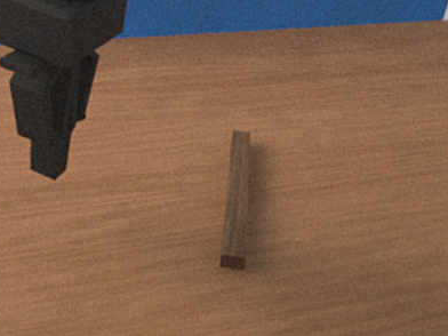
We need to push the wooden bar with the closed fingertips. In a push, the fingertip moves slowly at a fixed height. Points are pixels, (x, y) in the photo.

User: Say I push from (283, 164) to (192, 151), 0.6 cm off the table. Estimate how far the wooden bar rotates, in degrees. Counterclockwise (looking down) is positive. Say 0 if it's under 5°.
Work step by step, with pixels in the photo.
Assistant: In the photo, it goes mostly left.
The center of mass is at (237, 189).
The push's line passes above the center of mass.
Pushing left, above the center of mass, turns it counterclockwise.
Answer: 34
